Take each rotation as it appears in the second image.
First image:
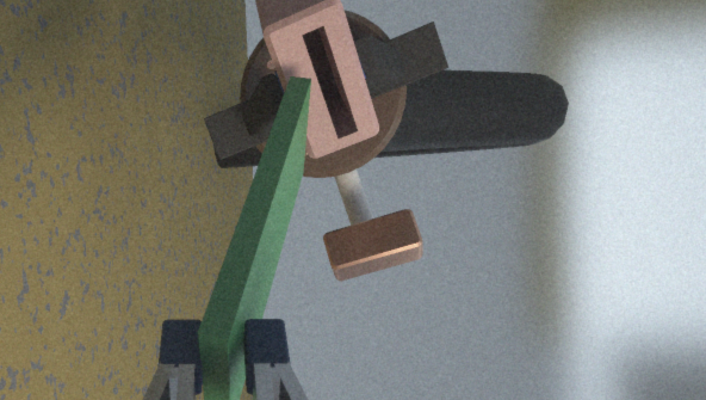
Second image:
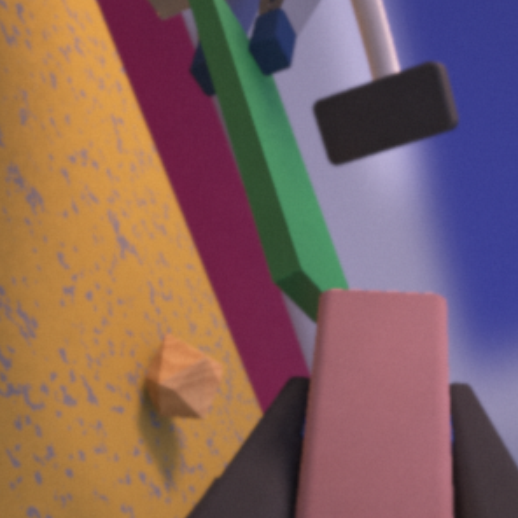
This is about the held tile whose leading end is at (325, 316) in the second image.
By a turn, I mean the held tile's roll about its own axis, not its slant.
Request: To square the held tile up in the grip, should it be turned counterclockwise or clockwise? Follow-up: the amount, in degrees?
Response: 2 degrees counterclockwise
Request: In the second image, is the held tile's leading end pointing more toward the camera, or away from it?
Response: Toward
